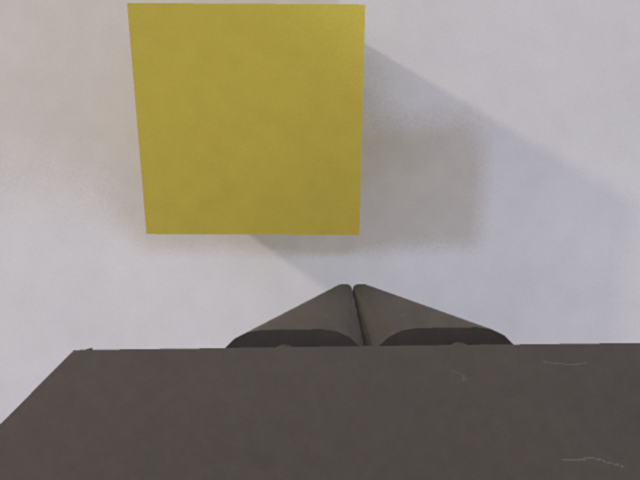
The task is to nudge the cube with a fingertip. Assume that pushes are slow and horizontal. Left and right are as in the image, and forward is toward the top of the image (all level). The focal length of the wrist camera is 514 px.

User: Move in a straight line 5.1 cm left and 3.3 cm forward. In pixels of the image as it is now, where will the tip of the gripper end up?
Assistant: (182, 196)

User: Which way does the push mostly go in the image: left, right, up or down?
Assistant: left

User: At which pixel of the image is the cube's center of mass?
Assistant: (261, 121)

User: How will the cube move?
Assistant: It slides, and turns clockwise by about 20° (seen from above).

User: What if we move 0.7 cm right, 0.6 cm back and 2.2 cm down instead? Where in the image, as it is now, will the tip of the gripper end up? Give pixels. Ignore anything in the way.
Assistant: (366, 292)

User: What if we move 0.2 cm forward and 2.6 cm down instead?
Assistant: (347, 268)

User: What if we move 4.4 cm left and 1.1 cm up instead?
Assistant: (202, 313)
